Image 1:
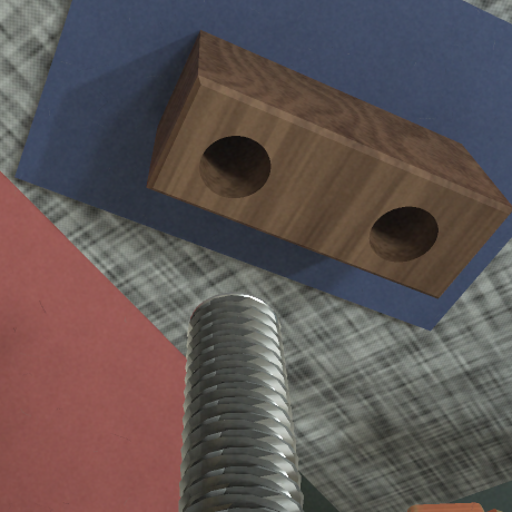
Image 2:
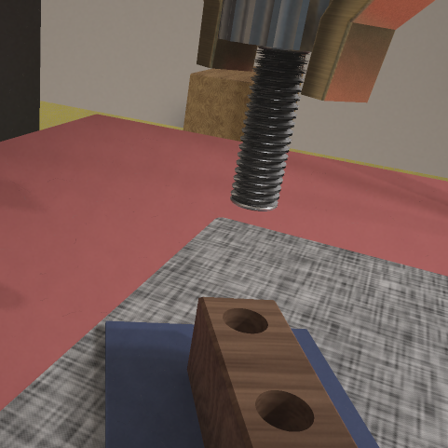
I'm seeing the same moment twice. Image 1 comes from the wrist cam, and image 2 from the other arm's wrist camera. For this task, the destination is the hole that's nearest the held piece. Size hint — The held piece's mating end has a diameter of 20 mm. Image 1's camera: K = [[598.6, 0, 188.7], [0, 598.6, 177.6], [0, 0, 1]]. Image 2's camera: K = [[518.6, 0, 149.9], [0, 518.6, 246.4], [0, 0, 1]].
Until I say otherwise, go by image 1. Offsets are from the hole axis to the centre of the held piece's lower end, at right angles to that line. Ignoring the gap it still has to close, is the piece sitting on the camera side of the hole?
No
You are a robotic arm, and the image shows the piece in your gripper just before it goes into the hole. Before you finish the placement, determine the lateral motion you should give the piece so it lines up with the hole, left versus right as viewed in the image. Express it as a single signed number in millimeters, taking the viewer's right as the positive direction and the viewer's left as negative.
+2.6 mm
